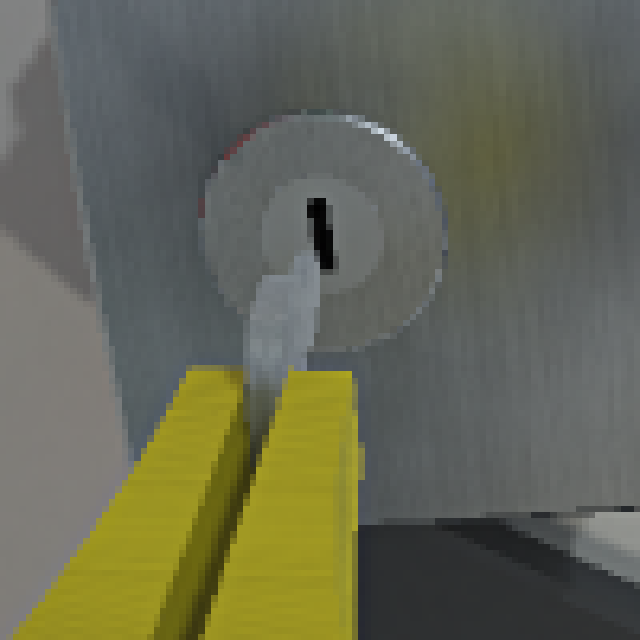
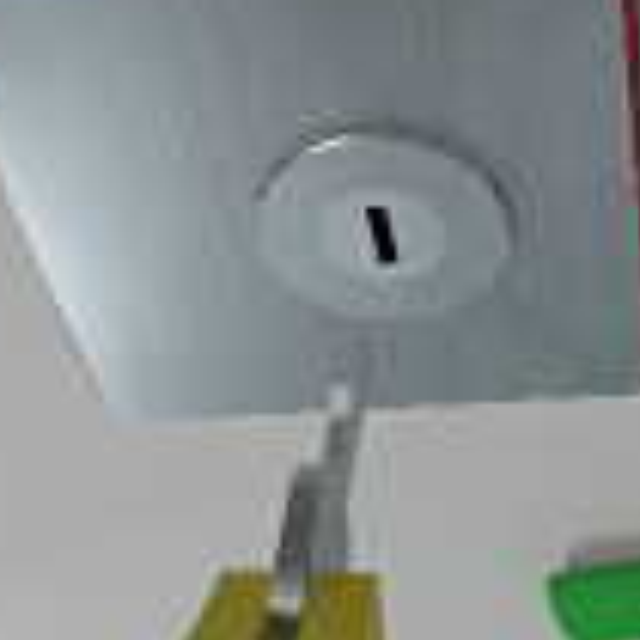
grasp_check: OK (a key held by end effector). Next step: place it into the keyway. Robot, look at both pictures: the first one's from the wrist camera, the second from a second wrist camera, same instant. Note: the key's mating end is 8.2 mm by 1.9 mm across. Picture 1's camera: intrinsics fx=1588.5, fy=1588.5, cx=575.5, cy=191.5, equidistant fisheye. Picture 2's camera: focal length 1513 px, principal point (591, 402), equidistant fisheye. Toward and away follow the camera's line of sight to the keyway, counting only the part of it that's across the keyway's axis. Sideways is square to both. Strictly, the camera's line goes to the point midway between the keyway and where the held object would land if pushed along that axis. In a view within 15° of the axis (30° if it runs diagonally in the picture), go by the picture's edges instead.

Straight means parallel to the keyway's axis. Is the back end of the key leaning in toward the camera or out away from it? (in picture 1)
toward

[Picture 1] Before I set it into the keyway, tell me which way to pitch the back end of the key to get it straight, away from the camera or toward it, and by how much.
Away from the camera by 2°
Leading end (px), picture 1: (311, 280)
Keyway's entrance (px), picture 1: (321, 235)
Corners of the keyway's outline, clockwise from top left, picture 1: (306, 200), (327, 198), (337, 271), (316, 272)
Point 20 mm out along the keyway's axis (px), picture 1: (293, 296)
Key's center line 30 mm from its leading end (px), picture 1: (280, 390)
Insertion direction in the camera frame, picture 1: [0.00, -0.28, 0.96]
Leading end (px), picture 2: (363, 324)
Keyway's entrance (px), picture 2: (382, 236)
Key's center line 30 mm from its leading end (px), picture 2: (315, 571)
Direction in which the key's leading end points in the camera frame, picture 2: [0.06, -0.79, 0.62]
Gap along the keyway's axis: 13.5 mm
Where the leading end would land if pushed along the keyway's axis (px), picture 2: (374, 232)
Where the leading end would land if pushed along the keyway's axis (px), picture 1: (329, 240)
